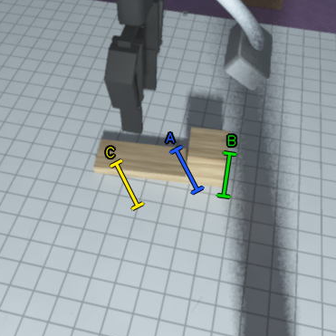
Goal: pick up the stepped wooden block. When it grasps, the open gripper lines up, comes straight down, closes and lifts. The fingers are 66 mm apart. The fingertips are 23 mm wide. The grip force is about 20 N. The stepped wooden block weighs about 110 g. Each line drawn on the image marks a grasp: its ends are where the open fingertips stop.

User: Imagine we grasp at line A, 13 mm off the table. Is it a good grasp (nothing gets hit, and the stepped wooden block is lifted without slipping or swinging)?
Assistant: No
